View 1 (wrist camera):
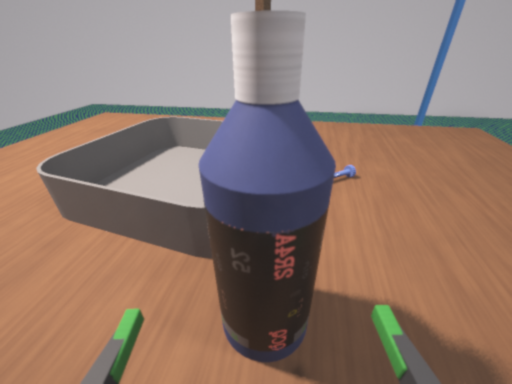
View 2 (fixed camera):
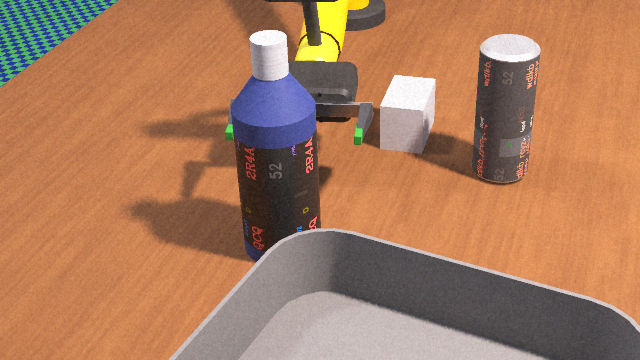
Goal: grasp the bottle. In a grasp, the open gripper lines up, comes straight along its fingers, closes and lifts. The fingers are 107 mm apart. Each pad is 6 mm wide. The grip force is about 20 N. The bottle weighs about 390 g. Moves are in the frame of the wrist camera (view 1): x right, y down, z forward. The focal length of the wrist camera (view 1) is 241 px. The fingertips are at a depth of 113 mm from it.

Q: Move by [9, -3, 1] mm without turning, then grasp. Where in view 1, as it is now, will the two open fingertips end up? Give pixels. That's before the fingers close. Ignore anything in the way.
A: [163, 305] and [390, 302]

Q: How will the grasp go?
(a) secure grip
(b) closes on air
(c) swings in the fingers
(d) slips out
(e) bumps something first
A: b

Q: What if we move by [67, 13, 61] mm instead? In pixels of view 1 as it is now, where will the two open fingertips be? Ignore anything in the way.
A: [275, 288] and [424, 286]

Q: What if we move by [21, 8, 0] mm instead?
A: [188, 330] and [417, 326]
